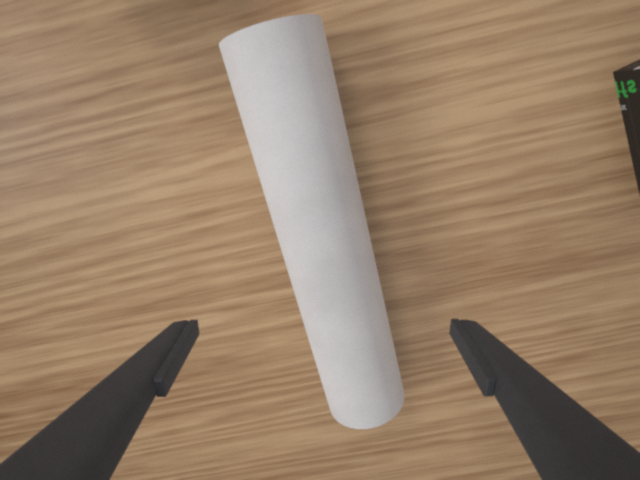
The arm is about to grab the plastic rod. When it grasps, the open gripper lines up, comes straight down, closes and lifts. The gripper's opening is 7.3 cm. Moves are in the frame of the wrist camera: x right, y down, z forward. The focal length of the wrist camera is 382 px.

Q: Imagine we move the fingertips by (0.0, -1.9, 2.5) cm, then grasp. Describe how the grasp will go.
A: It slips out of the fingers as they lift.

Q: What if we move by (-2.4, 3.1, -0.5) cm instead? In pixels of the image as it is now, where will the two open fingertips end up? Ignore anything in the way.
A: (109, 440) and (369, 440)

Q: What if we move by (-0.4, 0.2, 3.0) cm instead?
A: (213, 314) and (411, 314)
